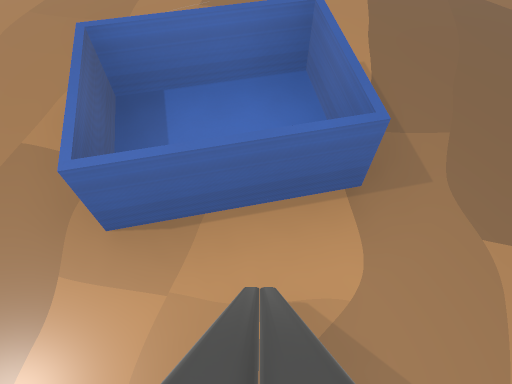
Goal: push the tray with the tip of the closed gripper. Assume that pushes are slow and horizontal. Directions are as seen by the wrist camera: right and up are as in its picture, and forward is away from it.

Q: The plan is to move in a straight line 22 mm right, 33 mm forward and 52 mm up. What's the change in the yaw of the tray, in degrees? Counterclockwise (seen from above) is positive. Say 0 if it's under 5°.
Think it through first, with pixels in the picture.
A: The push goes from (259, 292) to (310, 151).
In the picture, it goes mostly up.
The center of mass is at (221, 113).
The push's line passes right of the center of mass.
Pushing up, right of the center of mass, turns it counterclockwise.
Answer: 12
